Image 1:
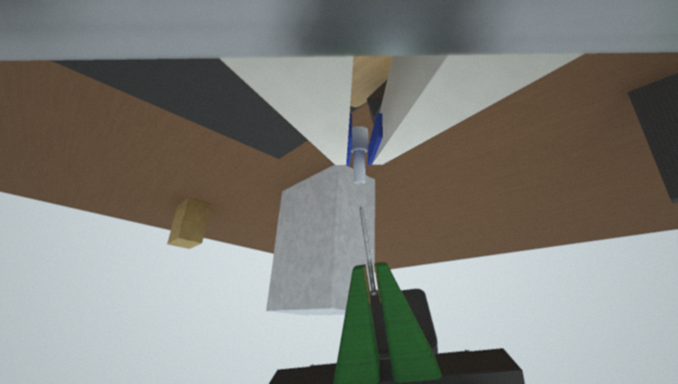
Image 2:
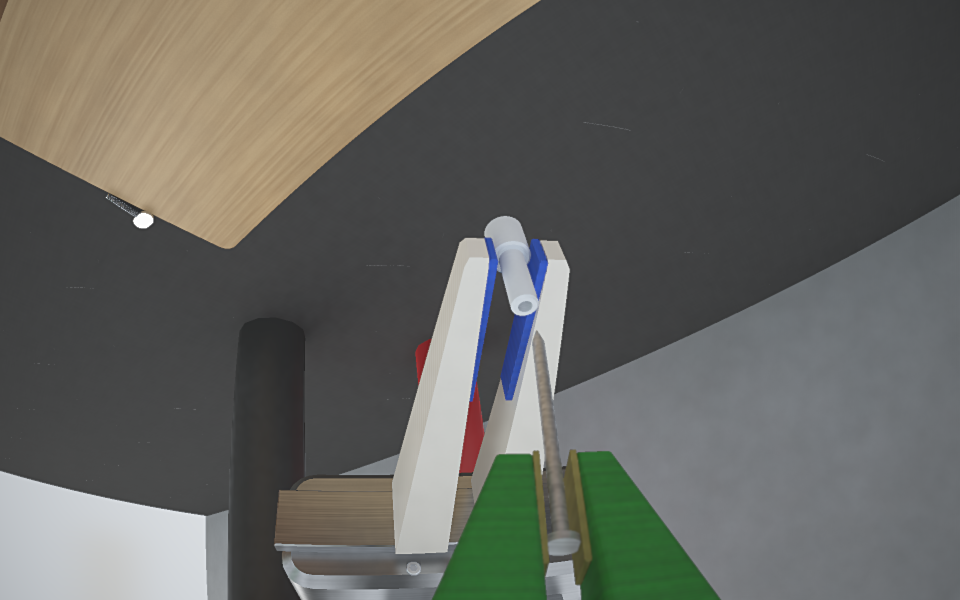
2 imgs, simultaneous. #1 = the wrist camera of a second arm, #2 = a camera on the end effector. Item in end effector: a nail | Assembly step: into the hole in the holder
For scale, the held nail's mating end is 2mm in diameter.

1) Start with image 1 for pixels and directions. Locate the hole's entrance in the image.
(359, 183)
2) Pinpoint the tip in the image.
(360, 204)
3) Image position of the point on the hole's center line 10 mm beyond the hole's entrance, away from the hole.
(359, 206)
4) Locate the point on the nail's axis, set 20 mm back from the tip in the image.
(367, 251)
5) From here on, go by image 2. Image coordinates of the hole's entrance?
(525, 306)
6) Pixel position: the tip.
(536, 330)
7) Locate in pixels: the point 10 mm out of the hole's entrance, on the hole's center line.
(537, 347)
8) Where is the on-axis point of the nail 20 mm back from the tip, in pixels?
(548, 426)
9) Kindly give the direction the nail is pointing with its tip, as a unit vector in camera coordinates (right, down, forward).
[0.00, -0.59, 0.81]
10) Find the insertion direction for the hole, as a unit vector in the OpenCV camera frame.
[-0.13, -0.66, 0.74]
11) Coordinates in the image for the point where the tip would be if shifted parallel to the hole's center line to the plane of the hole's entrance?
(525, 294)
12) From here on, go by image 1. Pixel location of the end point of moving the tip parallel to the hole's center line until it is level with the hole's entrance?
(360, 184)
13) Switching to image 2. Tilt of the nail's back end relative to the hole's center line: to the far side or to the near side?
near side
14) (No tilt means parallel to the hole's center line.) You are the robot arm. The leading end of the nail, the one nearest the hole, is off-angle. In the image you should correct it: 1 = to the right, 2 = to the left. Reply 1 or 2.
2
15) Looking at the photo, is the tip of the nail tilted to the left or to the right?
To the right.
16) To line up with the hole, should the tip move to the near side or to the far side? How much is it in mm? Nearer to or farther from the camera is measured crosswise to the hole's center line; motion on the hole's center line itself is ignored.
2.9 mm to the far side
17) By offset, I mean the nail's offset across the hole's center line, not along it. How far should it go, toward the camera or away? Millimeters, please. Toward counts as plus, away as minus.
-2.9 mm
